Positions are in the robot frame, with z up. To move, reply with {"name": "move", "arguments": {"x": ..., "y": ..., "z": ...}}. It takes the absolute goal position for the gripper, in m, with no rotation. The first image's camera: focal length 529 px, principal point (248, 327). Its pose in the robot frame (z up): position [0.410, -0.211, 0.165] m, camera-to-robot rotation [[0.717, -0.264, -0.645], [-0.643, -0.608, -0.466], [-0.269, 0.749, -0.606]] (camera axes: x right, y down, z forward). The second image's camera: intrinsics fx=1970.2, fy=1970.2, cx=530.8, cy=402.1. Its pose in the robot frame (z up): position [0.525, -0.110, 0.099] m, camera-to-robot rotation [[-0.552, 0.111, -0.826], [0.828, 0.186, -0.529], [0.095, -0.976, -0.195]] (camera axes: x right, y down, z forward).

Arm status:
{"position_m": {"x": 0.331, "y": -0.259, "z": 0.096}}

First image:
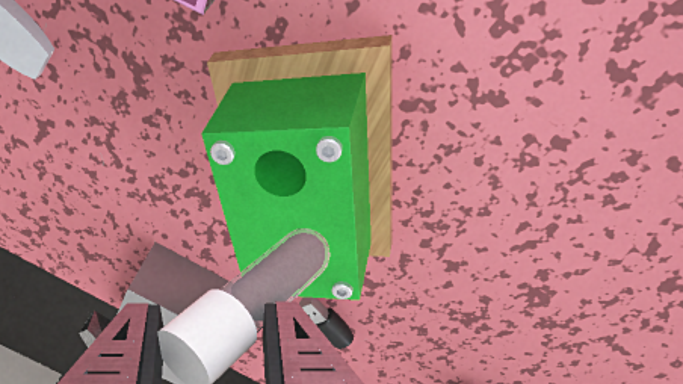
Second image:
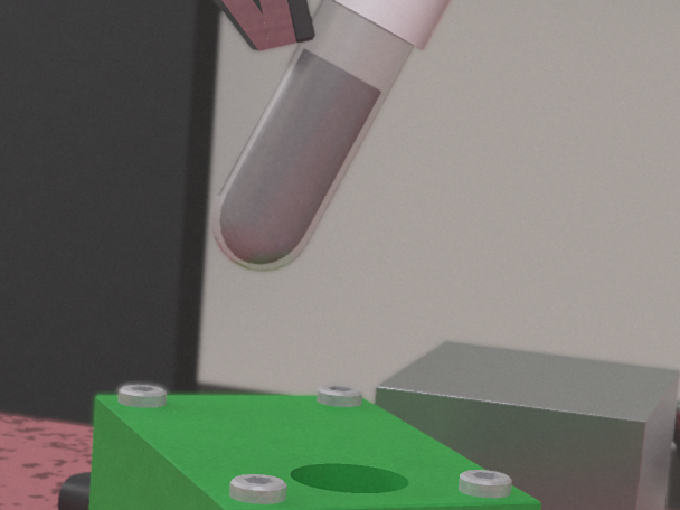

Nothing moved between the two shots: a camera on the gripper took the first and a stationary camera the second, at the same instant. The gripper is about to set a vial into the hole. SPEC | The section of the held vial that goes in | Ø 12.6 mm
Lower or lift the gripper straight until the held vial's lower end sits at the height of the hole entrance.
{"name": "move", "arguments": {"x": 0.331, "y": -0.259, "z": 0.069}}
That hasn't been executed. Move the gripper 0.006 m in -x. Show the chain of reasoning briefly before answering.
Now at {"x": 0.331, "y": -0.259, "z": 0.096}
Move by {"x": -0.006, "y": 0.000, "z": 0.000}
x: 0.331 - 0.006 = 0.325
y: -0.259 + 0.000 = -0.259
z: 0.096 + 0.000 = 0.096
Answer: {"name": "move", "arguments": {"x": 0.325, "y": -0.259, "z": 0.096}}
